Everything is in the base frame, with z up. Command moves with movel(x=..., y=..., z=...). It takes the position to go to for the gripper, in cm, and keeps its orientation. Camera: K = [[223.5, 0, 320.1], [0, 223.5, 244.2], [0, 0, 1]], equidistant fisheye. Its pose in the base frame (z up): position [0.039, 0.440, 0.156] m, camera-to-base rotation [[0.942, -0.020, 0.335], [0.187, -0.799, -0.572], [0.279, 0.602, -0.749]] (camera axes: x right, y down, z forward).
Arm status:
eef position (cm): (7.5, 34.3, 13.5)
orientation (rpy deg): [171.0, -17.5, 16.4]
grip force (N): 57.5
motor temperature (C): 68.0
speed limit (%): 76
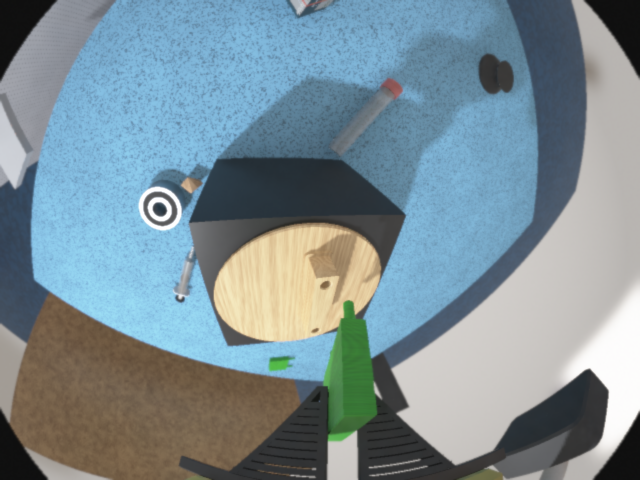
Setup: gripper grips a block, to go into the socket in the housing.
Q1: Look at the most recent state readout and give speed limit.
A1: 76%

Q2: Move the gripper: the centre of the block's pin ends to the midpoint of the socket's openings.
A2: movel(x=6.9, y=34.2, z=12.0)

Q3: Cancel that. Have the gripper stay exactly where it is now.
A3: movel(x=7.5, y=34.3, z=13.5)
